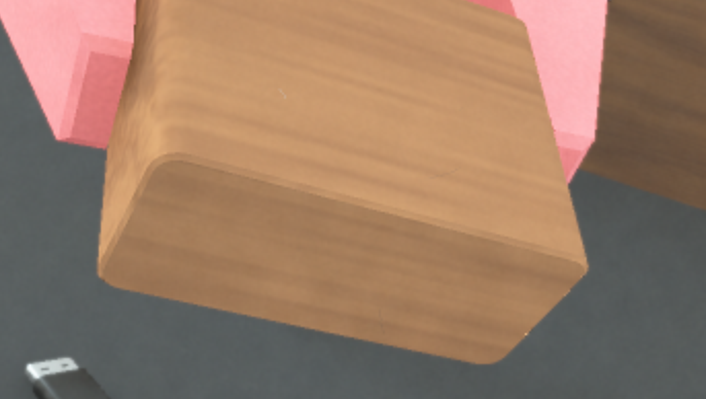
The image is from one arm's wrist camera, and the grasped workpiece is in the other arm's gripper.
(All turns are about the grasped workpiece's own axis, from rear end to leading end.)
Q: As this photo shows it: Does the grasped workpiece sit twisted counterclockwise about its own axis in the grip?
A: no
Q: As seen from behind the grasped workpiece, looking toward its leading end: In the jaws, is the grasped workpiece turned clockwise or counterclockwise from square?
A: counterclockwise
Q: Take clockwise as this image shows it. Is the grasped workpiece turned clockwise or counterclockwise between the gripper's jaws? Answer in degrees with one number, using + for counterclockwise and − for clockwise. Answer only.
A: -6.0
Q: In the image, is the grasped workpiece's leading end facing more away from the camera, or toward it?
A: toward
